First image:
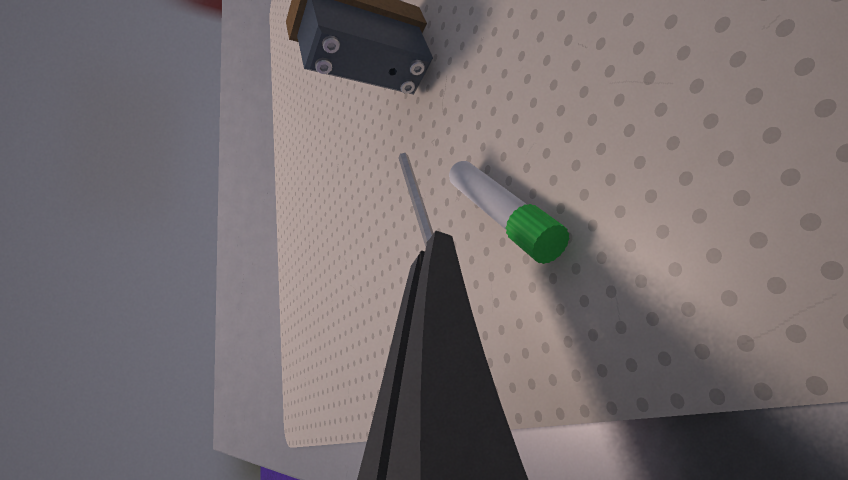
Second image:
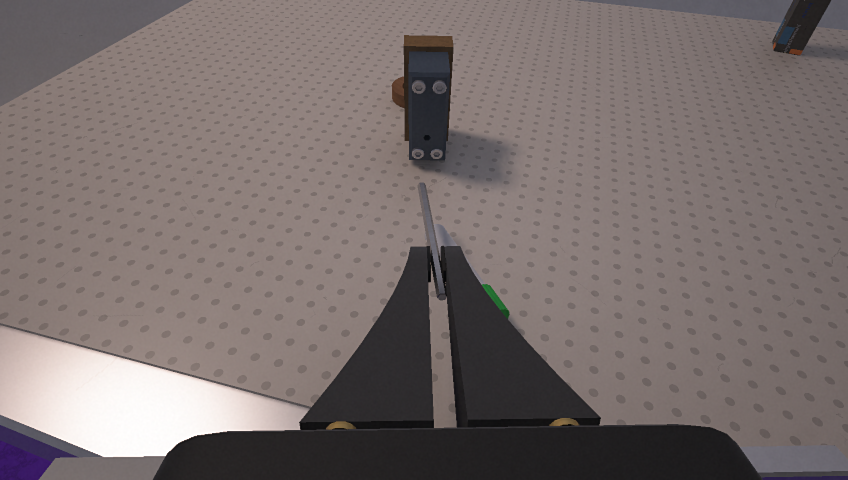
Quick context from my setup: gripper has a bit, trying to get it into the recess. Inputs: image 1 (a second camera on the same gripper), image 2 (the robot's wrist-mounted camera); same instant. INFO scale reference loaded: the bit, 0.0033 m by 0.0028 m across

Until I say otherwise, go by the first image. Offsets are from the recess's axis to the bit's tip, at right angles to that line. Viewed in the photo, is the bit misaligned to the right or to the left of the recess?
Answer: Left

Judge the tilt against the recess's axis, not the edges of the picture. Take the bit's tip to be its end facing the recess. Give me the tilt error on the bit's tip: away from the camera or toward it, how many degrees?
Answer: Away from the camera, 7°

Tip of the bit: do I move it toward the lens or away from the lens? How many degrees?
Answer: Toward the lens, 7°

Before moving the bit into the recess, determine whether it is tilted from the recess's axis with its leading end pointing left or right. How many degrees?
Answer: Right, 1 deg

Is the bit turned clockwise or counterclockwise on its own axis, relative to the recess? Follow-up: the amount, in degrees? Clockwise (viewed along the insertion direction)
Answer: Unclear from this view: somewhere between 19 deg clockwise and 13 deg counterclockwise. I'd look again from closer, or from another side.
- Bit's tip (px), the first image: [403, 156]
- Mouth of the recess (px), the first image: [392, 71]
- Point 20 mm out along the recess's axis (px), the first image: [405, 106]
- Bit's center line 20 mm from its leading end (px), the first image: [416, 198]
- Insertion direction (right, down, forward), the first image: [-0.27, -0.80, 0.54]
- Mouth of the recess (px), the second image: [427, 137]
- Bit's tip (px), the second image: [421, 185]
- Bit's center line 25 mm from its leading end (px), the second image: [428, 224]
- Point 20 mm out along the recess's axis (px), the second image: [427, 163]
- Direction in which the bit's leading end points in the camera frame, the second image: [-0.11, -0.62, 0.77]
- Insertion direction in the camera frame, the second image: [-0.02, -0.69, 0.72]
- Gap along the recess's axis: 42.6 mm
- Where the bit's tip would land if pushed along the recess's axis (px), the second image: [420, 126]
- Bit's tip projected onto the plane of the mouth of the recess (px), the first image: [375, 74]
